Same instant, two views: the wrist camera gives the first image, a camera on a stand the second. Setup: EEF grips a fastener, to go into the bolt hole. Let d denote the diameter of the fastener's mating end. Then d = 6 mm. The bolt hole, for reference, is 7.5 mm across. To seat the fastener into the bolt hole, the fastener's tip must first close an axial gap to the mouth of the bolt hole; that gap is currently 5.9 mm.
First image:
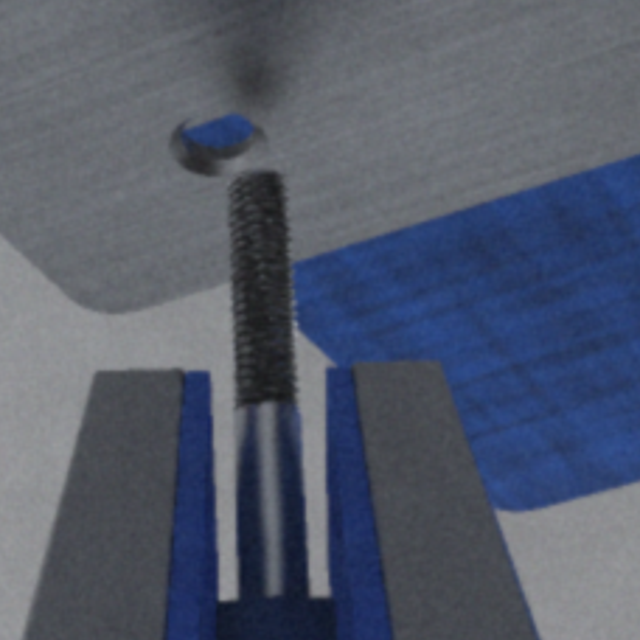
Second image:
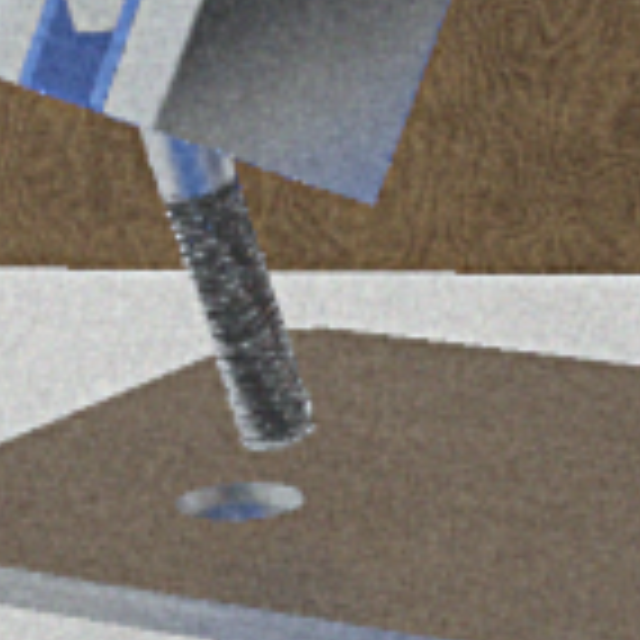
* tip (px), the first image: [258, 180]
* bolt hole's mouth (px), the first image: [218, 145]
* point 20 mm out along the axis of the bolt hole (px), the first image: [219, 321]
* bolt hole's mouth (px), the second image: [239, 501]
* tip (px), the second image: [279, 433]
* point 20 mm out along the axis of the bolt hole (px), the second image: [224, 247]
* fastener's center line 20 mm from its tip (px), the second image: [203, 197]
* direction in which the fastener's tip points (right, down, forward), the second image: [0.30, 0.90, 0.31]
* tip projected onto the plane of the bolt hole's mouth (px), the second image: [284, 508]
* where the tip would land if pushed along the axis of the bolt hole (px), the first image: [256, 133]
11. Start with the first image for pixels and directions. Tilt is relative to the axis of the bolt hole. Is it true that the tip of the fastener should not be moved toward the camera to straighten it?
Yes
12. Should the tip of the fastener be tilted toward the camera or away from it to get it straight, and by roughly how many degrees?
Away from the camera, 16°
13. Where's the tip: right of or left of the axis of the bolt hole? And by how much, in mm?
right, 4 mm
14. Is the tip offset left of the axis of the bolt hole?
no
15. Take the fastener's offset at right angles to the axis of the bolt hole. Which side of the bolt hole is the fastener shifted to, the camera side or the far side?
The camera side, 2 mm.
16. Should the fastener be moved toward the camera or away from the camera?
away from the camera
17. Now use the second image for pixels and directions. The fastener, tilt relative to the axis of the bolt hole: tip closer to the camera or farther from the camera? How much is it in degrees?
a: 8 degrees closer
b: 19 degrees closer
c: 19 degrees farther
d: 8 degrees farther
d
